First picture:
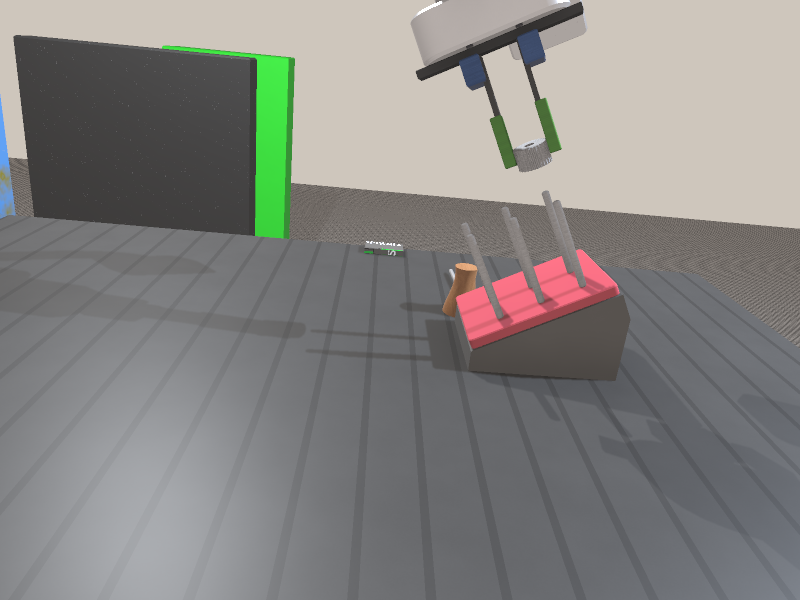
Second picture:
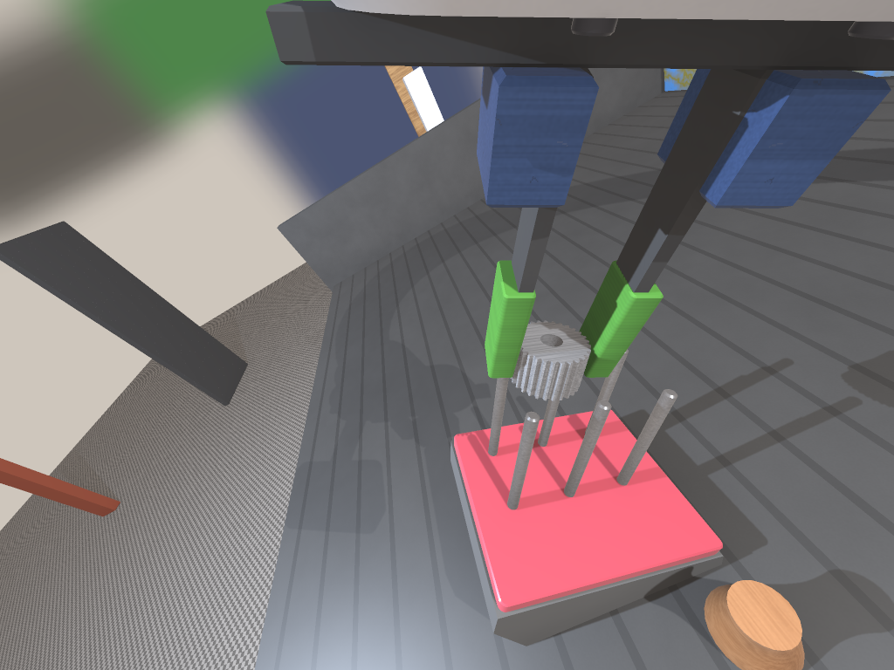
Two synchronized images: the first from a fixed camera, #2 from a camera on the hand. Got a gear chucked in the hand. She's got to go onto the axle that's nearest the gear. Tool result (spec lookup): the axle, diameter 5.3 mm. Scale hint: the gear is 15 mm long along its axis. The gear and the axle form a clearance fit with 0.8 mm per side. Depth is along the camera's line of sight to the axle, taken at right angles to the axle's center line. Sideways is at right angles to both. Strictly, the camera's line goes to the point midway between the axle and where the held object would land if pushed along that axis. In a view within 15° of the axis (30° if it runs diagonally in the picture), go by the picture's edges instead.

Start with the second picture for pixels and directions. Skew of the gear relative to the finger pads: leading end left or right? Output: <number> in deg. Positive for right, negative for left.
+0.2
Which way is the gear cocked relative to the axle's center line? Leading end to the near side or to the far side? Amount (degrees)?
far side, 0.1°
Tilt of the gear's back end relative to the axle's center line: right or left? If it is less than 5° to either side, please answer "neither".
neither
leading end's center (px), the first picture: (535, 165)
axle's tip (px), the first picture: (544, 191)
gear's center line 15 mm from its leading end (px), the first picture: (529, 145)
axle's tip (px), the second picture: (533, 415)
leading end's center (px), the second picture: (543, 375)
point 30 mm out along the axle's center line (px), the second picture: (547, 352)
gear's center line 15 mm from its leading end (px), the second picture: (551, 340)
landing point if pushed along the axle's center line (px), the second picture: (534, 415)
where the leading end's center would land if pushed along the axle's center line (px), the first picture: (544, 191)
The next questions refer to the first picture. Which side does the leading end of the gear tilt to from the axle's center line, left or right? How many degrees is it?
left, 0.1°
